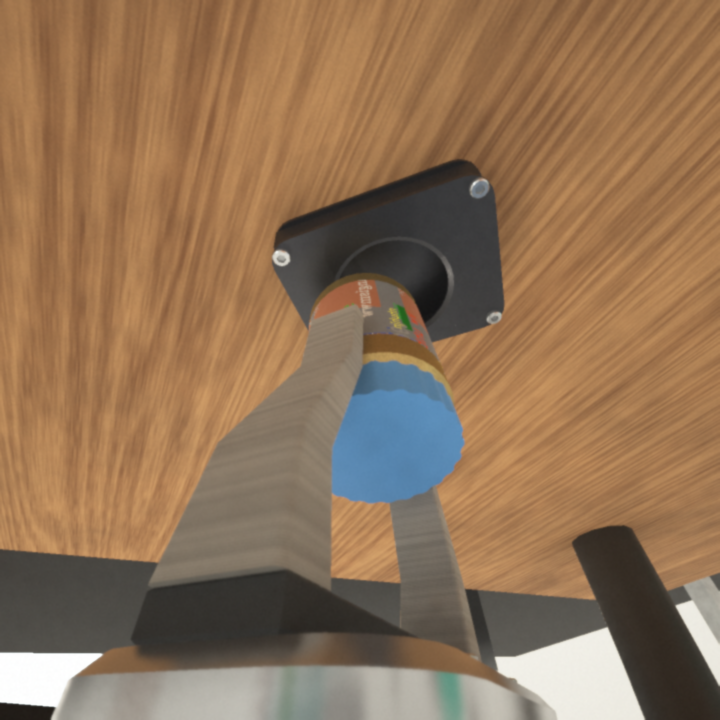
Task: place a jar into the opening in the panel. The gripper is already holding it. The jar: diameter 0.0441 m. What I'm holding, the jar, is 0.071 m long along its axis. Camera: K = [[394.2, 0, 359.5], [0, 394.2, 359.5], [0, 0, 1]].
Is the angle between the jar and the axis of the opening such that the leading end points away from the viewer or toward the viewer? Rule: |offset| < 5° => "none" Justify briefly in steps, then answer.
If it were straight, the jar would be seen about 39° from end-on
It's seen about 29° from end-on
Its rear end leans 39 - 29 = 10° toward the viewer, so its leading end points away from the viewer
Final answer: Away
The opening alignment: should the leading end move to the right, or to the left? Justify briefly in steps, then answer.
Leading end at (364, 322), opening at (393, 293)
Gap along the axis ≈ 14.1 mm
Pushed straight in, it lands at (361, 302)
Its miss has a component of 32.7 px to the left
Scale that way ≈ 2.32 px/mm
Offset = 32.7 / 2.32 = 14.1 mm
Final answer: Right
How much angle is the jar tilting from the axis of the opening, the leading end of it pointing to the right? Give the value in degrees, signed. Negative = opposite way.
-1
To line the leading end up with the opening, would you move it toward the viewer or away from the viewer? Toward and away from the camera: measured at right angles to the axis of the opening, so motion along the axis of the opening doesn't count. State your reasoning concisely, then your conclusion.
Leading end at (364, 322), opening at (393, 293)
Gap along the axis ≈ 14.1 mm
Pushed straight in, it lands at (361, 302)
Its miss has a component of 2.1 px away from the viewer
Scale that way ≈ 1.9 px/mm
Offset = 2.1 / 1.9 = 1.1 mm
Final answer: Toward
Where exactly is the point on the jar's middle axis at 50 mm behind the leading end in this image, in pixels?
(376, 401)
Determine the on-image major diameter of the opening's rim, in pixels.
114 px
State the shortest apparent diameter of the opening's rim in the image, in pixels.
93 px
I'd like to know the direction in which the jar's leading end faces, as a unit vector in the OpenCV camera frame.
[-0.07, -0.56, 0.83]
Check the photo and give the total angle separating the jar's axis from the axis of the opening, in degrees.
10°
